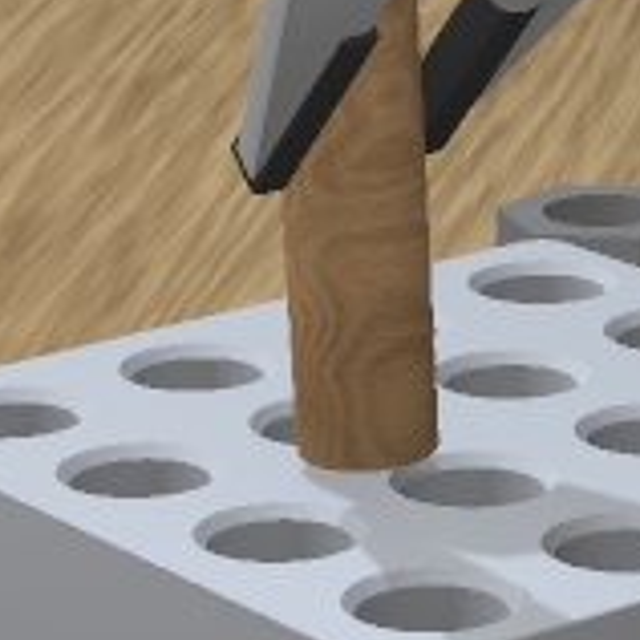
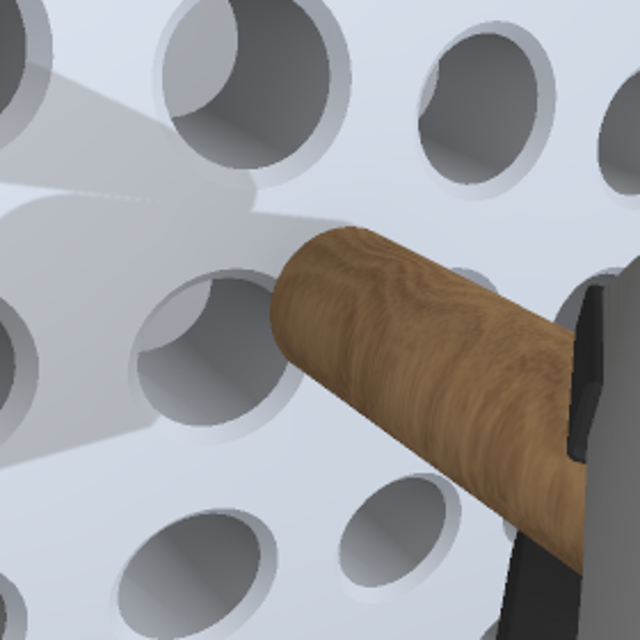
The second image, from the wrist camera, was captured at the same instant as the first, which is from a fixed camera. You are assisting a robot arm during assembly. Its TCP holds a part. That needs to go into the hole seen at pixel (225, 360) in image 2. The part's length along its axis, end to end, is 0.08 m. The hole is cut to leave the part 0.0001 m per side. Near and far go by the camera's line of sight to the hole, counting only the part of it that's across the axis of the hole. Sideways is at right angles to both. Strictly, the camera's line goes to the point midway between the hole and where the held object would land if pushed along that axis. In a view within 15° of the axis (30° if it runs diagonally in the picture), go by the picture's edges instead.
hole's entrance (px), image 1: (474, 478)
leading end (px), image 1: (367, 446)
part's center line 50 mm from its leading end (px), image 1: (350, 128)
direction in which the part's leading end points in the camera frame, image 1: [0.06, 0.89, 0.44]
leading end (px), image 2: (341, 302)
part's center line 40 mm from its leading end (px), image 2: (526, 416)
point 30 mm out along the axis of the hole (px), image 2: (340, 463)
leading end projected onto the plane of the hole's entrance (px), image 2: (329, 294)
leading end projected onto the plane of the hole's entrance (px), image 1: (368, 467)
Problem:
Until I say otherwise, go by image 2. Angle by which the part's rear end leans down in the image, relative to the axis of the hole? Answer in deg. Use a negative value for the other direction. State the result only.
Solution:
-2
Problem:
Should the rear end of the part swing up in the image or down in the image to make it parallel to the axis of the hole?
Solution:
down
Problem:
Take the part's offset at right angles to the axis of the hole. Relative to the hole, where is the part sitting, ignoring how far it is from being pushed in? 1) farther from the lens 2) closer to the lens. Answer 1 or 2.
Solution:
1
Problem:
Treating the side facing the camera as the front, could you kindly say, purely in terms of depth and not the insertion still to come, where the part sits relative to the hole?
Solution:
Behind it
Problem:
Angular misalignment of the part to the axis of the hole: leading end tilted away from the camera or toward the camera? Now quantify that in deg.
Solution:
away, 2°
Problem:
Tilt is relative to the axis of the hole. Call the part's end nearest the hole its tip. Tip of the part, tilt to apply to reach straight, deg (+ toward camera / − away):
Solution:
2°
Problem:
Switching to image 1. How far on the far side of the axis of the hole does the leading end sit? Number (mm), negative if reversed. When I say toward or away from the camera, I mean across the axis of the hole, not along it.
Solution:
6
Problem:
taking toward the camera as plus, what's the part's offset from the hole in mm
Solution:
-6 mm
